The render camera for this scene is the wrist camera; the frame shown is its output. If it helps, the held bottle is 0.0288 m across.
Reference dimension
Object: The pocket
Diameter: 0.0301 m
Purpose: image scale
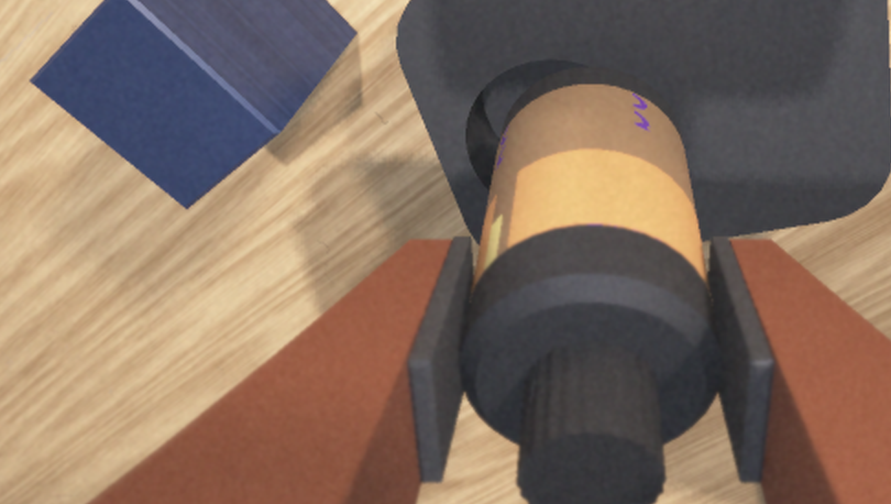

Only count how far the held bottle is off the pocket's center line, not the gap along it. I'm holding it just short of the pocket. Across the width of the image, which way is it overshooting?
To the right.
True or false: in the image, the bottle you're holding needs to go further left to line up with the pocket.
True
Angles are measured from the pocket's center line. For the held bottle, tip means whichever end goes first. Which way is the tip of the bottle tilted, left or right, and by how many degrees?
Left, 4 degrees
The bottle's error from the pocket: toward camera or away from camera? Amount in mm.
Toward camera, 2.4 mm.
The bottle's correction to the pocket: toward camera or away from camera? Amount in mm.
Away from camera, 2.4 mm.
